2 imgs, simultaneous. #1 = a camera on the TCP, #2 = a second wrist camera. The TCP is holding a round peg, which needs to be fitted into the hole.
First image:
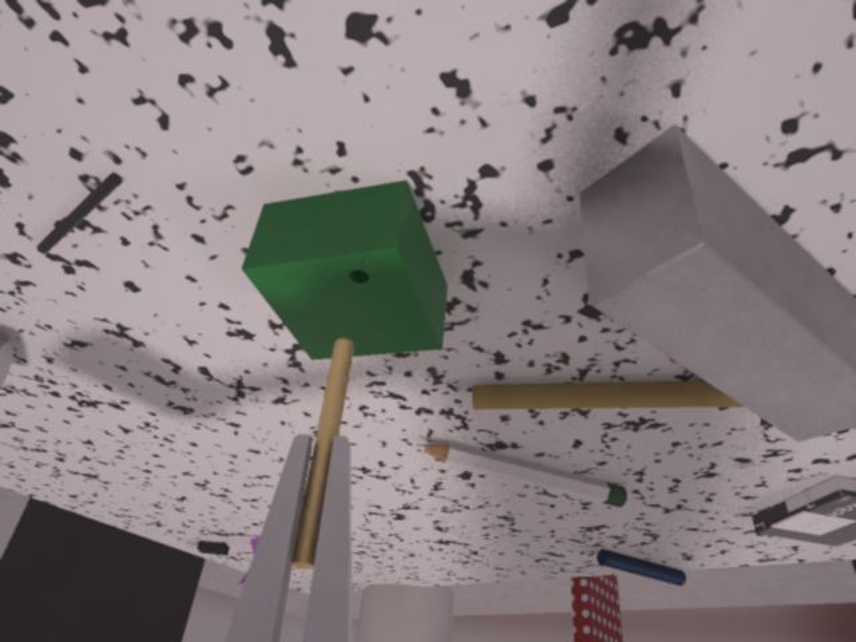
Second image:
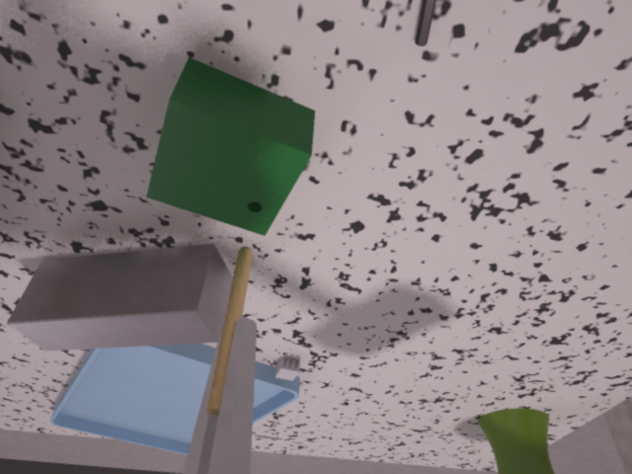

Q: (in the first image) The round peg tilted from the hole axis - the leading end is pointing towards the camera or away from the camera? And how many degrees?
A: 1° away

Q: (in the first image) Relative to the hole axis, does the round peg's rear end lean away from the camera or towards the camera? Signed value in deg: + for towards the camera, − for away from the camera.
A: 1

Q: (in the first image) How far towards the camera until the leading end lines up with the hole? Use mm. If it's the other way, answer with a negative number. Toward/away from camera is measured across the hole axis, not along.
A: 0.5

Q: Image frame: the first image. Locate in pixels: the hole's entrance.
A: [359, 276]

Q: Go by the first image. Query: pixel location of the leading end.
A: [345, 339]

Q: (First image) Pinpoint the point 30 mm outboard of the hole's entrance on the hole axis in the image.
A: [337, 388]

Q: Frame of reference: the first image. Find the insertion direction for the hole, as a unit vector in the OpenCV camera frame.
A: [0.09, -0.81, 0.58]

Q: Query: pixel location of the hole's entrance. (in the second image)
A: [254, 207]

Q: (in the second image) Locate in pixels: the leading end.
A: [246, 248]

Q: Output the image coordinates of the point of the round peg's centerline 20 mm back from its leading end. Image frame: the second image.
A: [235, 306]

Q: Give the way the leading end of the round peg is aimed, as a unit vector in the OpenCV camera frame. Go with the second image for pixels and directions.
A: [0.05, -0.77, 0.64]

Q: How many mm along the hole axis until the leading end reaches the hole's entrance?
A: 17.5 mm

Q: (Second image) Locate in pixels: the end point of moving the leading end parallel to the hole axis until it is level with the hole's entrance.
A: [254, 206]

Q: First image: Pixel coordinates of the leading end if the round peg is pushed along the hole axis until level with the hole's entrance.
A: [357, 277]
